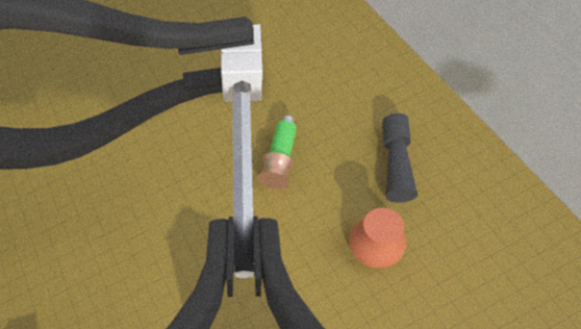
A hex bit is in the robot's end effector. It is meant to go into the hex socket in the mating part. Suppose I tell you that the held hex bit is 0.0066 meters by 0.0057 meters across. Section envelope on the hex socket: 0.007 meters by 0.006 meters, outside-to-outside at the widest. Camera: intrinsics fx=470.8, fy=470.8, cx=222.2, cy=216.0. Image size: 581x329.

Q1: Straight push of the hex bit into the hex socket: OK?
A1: No. Swing the hex bit's back end 6° to the near side, pivoting on its tip. Move the hex bit 1.8 mm to the far side. Then push it straight in.
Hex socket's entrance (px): (242, 87)
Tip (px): (241, 96)
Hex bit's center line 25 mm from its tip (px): (242, 162)
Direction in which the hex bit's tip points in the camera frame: [0.00, -0.92, 0.39]
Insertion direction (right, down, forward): [0.01, -0.88, 0.48]
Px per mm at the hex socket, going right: 2.9
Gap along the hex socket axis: 6.0 mm
